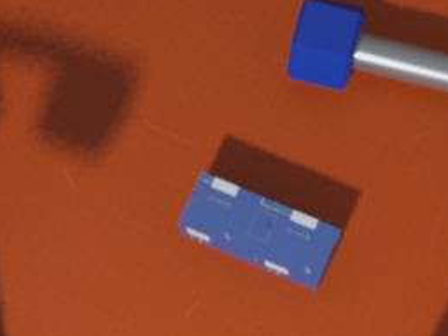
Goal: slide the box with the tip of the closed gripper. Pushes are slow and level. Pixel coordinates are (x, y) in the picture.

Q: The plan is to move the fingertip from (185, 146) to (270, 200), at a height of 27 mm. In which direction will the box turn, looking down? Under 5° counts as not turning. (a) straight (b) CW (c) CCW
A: a
